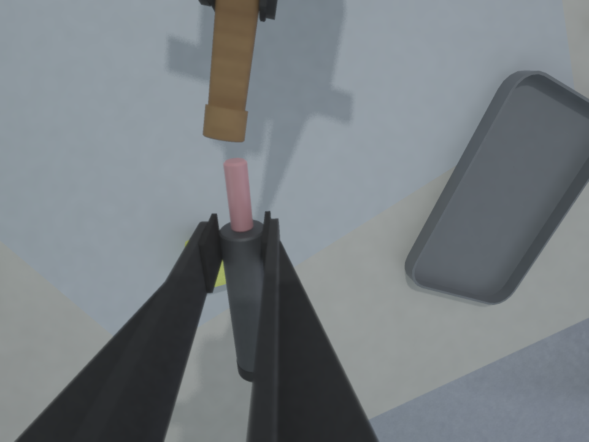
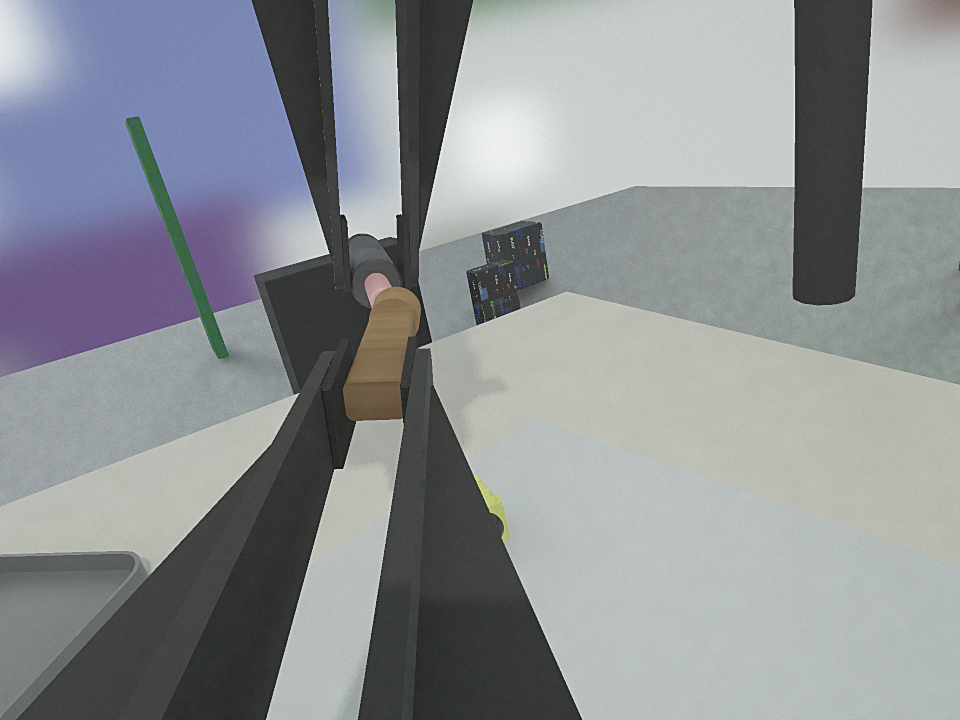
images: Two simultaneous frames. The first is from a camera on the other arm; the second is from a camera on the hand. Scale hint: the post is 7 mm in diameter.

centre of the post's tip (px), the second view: x=384, y=301

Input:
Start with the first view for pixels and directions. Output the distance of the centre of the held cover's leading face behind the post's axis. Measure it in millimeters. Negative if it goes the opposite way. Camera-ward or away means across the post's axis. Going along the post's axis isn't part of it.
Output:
1.0
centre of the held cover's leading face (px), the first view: x=223, y=138
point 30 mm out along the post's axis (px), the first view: x=222, y=46
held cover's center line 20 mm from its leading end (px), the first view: x=231, y=63

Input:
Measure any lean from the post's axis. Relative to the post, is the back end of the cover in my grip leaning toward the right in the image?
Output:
Yes
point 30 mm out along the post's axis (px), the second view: x=398, y=333

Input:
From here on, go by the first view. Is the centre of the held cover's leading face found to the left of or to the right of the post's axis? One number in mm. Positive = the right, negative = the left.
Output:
-2.5

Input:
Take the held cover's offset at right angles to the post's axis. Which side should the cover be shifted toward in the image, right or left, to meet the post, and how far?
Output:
Right, 2.5 mm
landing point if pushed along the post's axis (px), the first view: x=226, y=160
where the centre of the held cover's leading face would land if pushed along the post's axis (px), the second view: x=394, y=303
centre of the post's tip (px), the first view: x=235, y=160
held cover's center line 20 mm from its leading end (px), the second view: x=389, y=342

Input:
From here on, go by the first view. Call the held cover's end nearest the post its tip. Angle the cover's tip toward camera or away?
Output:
away

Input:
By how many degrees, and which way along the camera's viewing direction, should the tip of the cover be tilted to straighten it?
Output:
6° away from the camera
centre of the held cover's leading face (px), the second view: x=397, y=308

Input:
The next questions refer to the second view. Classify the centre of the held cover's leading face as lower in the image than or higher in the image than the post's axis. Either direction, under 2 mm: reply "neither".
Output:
neither
